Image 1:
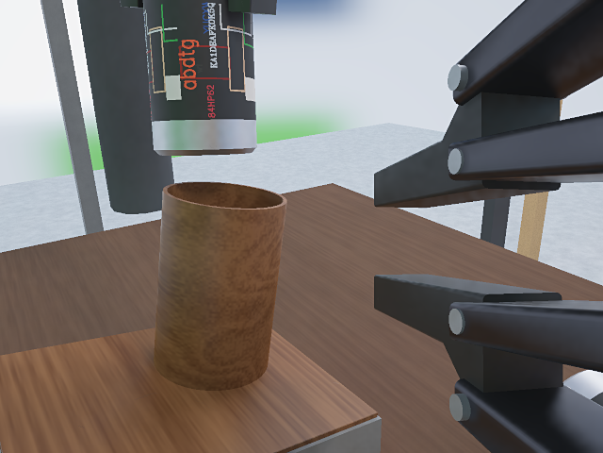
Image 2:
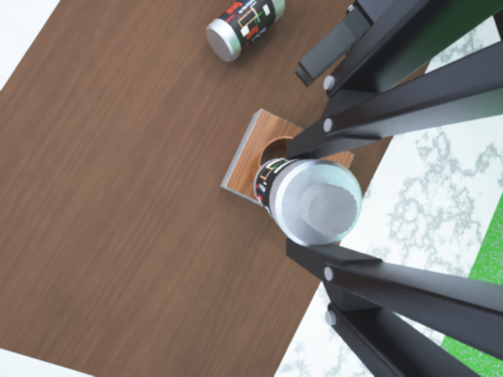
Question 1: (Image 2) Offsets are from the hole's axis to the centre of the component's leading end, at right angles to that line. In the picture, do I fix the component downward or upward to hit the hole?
Fix it upward in the picture.

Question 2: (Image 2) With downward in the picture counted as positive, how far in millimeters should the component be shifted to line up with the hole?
-16.8 mm

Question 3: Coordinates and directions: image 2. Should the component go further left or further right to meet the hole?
right

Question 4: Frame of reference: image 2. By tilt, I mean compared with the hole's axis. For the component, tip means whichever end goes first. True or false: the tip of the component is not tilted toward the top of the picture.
False
